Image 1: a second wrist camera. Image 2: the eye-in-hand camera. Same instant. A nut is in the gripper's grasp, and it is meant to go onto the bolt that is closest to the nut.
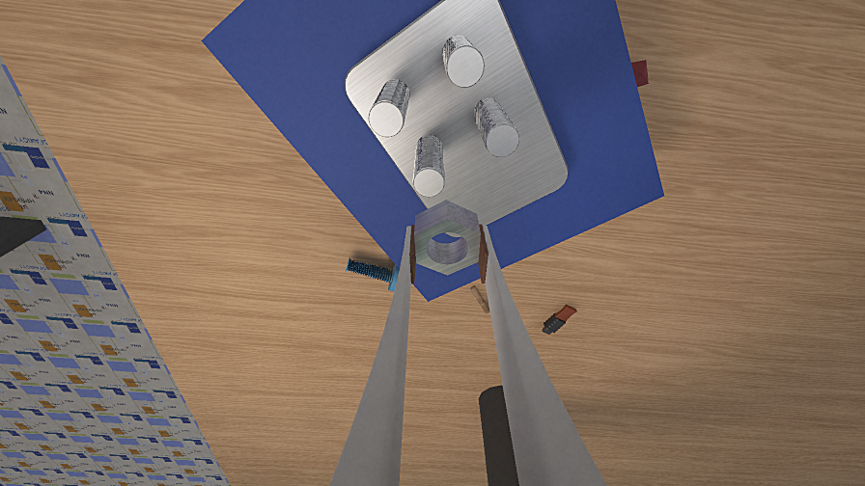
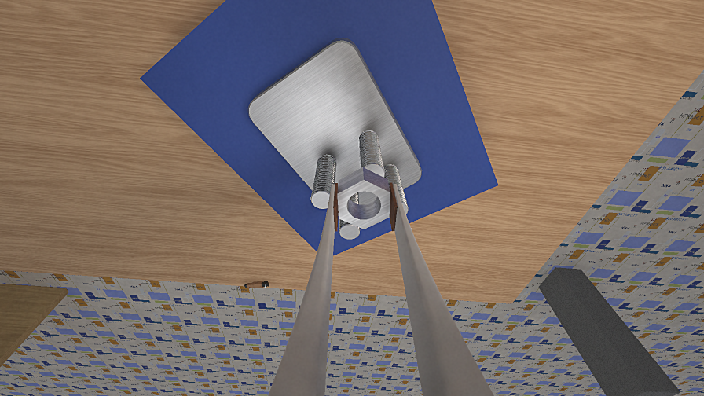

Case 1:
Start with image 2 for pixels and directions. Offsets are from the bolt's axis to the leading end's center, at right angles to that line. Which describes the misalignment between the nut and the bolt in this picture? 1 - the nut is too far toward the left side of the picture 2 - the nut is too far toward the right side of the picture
1
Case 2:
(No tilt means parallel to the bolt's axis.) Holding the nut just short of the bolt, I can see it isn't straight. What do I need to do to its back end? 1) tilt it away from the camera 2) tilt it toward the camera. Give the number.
1
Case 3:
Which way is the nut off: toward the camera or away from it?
Toward the camera, 8.4 mm.
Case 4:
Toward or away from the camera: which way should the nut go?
Away from the camera
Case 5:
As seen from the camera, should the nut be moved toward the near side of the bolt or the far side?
far
